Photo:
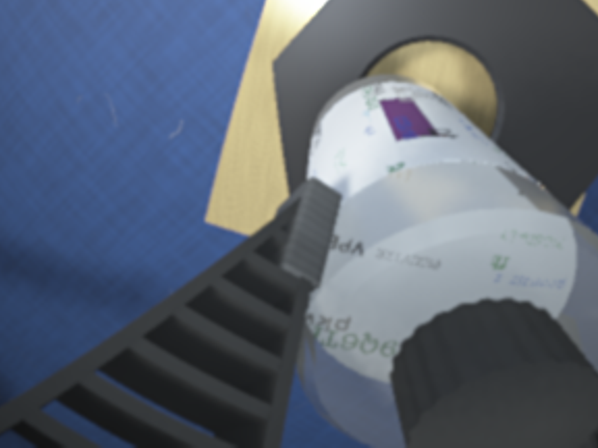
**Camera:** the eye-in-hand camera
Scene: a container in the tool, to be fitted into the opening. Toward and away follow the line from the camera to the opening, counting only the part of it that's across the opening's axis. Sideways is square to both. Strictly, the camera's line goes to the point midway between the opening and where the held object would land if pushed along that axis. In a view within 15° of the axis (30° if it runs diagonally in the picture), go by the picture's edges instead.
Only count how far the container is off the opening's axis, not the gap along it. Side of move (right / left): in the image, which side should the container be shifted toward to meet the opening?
Right

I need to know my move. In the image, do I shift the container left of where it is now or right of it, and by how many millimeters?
Right of it, 15.3 mm

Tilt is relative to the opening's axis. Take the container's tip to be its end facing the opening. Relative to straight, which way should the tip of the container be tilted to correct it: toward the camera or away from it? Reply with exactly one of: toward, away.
toward
